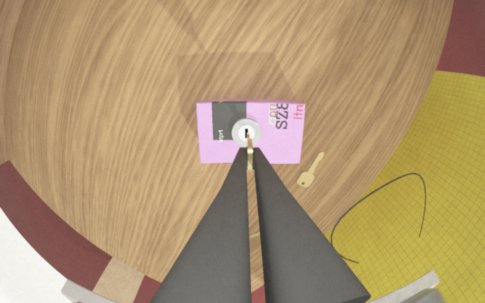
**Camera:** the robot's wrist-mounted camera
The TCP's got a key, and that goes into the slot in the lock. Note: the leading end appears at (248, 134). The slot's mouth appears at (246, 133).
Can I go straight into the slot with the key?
Not yet. Swing the key's rear end 3.5° toward the viewer, pivoting on its leading end. Shift the key 0.0012 m to the left and 0.0005 m toward the viewer. Then slide it straight in.
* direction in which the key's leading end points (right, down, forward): [0.00, -0.41, 0.91]
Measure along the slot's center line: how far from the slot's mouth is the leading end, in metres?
Unclear from this far: roughly 0.0000 to 0.0050 m. A closer look would settle it.
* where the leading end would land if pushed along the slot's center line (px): (247, 133)
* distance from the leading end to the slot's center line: 0.0013 m
